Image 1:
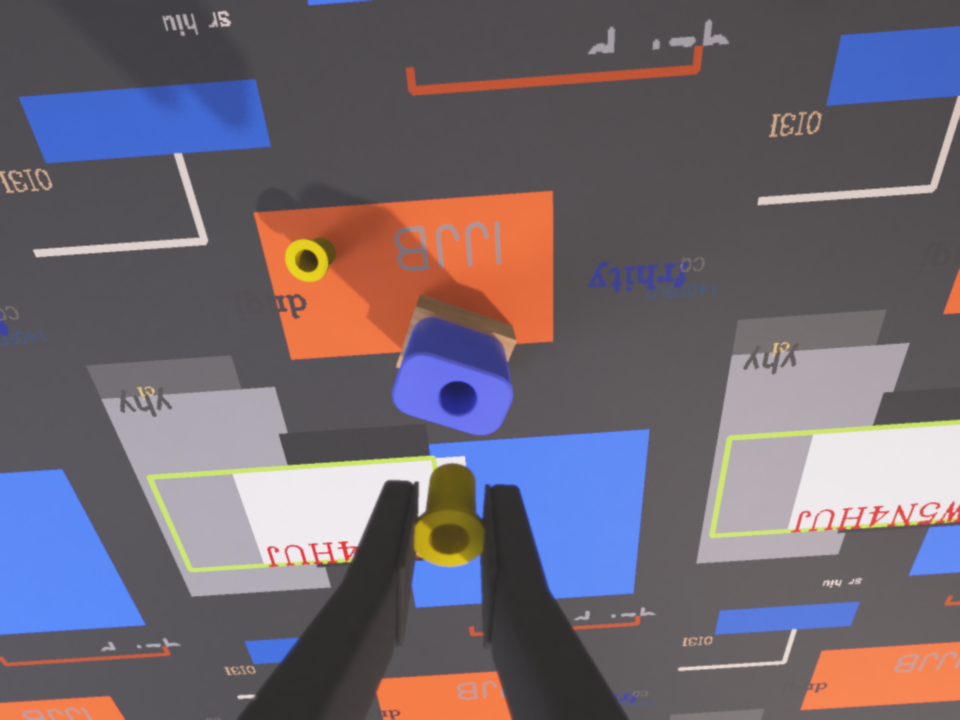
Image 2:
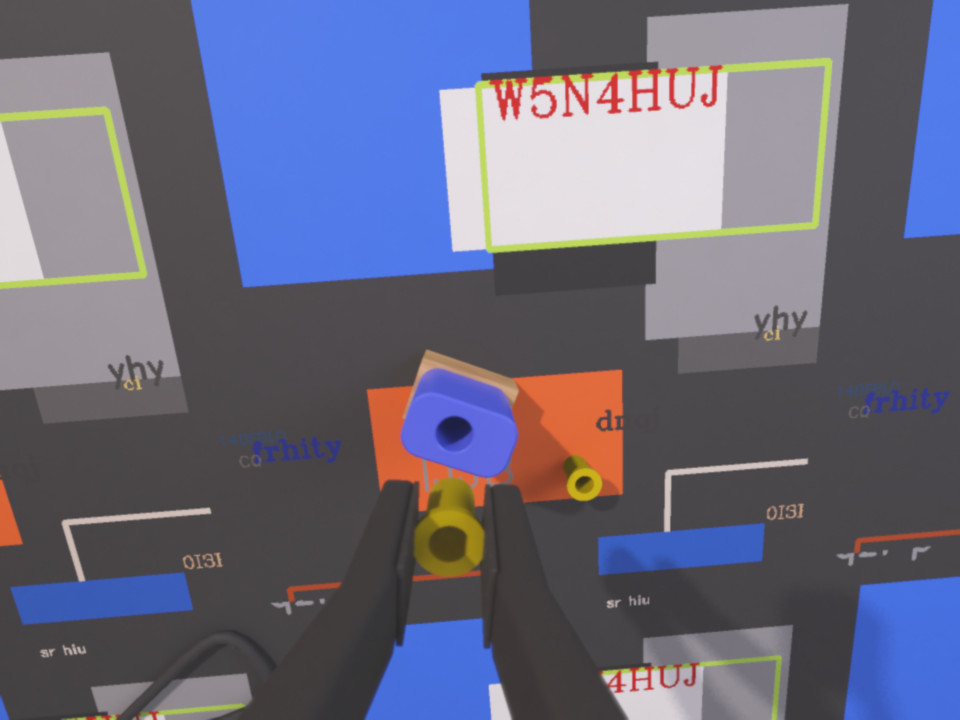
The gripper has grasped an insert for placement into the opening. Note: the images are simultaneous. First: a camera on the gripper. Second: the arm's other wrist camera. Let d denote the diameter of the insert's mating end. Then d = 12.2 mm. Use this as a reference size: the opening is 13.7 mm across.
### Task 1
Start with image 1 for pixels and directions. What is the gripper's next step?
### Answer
It's lined up and straight, so guide it straight in.
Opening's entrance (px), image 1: (457, 398)
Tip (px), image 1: (452, 481)
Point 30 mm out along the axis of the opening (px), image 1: (455, 447)
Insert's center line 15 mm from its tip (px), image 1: (450, 524)
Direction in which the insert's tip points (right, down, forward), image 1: [-0.02, -0.40, 0.92]
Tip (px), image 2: (451, 498)
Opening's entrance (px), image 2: (454, 434)
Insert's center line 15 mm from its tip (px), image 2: (449, 531)
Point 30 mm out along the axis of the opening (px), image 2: (452, 472)
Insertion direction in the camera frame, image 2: [-0.03, -0.21, 0.98]
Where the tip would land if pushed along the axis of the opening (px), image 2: (455, 434)
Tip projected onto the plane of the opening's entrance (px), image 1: (457, 398)
